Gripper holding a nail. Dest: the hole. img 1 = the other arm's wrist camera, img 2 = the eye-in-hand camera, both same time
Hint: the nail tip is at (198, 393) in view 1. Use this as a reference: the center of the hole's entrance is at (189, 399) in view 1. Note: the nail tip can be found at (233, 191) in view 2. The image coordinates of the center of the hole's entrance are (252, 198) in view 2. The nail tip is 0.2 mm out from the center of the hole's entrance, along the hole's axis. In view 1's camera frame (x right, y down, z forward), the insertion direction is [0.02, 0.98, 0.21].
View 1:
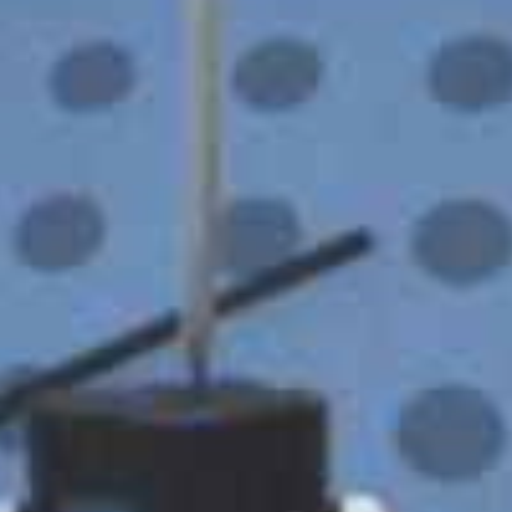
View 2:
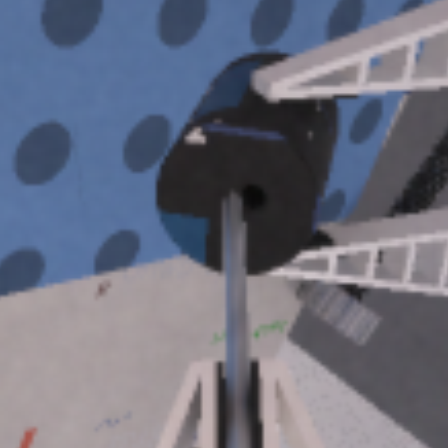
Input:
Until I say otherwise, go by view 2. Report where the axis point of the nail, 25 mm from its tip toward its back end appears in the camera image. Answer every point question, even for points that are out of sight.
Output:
(234, 258)

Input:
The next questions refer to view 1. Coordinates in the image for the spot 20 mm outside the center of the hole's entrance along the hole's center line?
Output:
(186, 178)

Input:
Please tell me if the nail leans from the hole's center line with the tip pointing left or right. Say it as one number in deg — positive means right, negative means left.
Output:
-1

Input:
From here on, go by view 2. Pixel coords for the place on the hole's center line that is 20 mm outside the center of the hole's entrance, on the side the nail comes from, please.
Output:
(231, 251)

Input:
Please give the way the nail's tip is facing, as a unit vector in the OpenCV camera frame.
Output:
[0.00, -0.57, 0.82]

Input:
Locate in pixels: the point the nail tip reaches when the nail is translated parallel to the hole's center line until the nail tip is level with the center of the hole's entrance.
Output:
(233, 191)

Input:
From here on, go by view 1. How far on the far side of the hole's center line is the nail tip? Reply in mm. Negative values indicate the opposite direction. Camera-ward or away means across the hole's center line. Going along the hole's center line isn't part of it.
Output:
+3.4

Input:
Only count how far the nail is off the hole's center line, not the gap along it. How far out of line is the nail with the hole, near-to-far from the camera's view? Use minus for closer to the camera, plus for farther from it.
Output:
+3.4 mm

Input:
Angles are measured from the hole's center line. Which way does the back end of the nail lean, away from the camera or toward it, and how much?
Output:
Toward the camera, 11 degrees.

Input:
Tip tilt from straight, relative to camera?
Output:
11° away from the camera.

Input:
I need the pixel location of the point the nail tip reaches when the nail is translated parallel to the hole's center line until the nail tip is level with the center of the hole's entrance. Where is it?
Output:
(198, 395)

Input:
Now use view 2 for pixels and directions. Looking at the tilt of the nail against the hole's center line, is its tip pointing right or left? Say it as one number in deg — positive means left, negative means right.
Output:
+10
